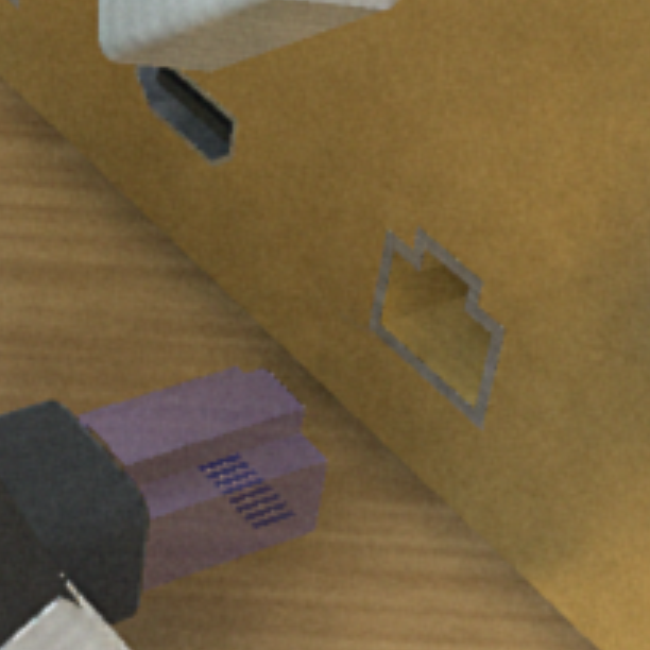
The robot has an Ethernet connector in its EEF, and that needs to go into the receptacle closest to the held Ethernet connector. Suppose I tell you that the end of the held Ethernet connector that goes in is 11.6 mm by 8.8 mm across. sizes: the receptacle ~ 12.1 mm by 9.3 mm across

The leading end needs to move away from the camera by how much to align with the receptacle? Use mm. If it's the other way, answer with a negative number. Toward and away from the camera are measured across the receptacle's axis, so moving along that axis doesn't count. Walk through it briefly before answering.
Leading end at [277, 447], receptacle at [434, 328]
Gap along the axis ≈ 18.8 mm
Pushed straight in, it lands at [484, 376]
Its miss has a component of 32.3 px toward the camera
Scale that way ≈ 7.77 px/mm
Offset = 32.3 / 7.77 = 4.2 mm
=> 4.2

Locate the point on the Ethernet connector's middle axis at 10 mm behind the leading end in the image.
[158, 485]

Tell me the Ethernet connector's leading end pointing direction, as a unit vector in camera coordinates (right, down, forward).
[0.87, -0.28, 0.41]

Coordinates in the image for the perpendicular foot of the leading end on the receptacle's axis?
[230, 394]

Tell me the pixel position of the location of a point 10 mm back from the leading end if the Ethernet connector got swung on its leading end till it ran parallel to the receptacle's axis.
[159, 487]
